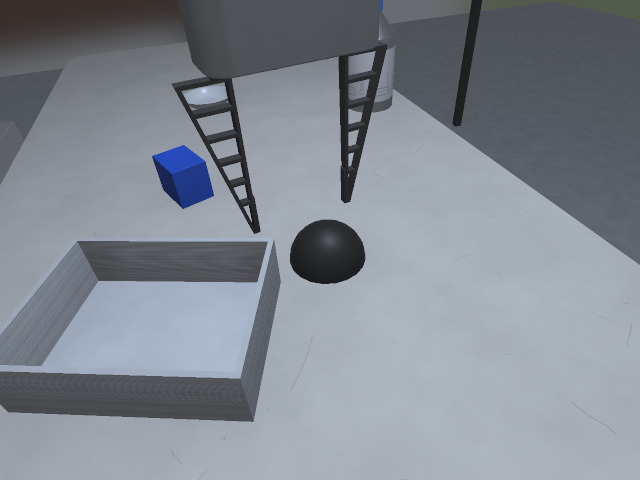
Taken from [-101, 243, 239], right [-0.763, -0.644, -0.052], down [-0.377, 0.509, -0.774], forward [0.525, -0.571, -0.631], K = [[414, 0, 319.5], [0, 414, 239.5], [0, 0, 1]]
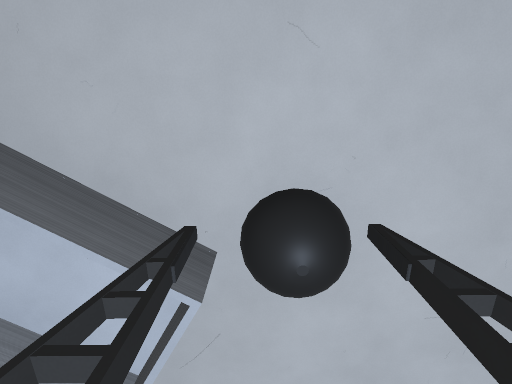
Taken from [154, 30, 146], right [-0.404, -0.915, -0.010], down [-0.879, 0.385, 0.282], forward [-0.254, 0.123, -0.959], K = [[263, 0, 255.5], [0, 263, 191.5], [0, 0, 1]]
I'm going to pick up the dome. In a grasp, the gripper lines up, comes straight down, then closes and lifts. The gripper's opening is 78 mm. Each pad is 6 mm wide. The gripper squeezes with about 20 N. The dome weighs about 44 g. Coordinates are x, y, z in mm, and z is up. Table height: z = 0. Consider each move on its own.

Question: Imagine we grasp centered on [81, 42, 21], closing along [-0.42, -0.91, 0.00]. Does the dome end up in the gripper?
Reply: No.

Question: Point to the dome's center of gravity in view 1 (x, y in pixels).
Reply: [327, 246]

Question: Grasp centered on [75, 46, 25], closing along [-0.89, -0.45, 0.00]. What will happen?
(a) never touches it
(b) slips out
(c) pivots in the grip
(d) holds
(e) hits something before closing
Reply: b
